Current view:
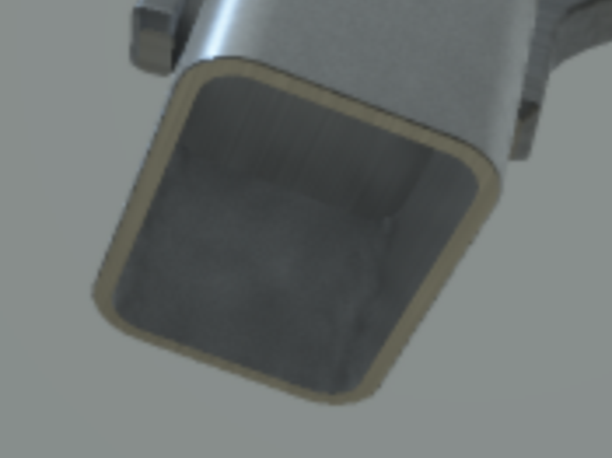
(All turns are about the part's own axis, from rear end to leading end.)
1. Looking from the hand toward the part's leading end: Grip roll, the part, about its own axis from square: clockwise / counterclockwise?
Counterclockwise
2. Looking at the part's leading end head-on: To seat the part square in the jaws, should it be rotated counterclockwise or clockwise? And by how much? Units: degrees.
13° counterclockwise
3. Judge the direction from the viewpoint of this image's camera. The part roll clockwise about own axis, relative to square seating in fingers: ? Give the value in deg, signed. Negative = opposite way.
13
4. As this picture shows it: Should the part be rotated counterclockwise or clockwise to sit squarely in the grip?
Counterclockwise
